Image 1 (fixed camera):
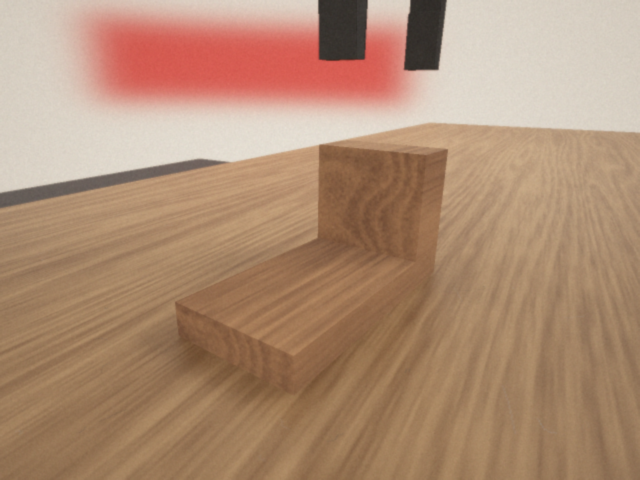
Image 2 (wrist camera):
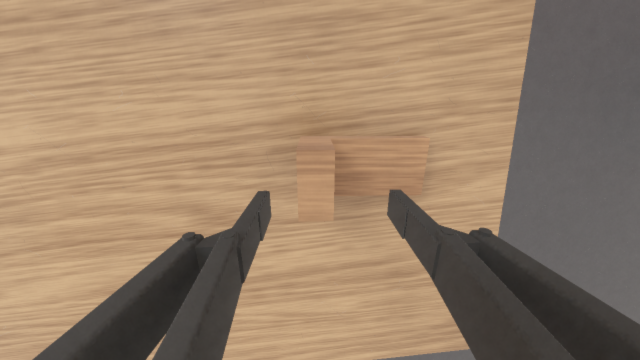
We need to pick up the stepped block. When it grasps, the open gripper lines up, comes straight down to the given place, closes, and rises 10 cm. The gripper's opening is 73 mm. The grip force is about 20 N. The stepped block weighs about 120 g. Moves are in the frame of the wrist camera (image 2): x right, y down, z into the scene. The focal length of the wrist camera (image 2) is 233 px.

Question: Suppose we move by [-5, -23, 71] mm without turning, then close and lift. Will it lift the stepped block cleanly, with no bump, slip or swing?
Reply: Yes.

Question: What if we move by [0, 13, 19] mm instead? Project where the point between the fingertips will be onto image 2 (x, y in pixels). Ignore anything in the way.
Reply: [328, 218]

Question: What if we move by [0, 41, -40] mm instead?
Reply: [333, 303]
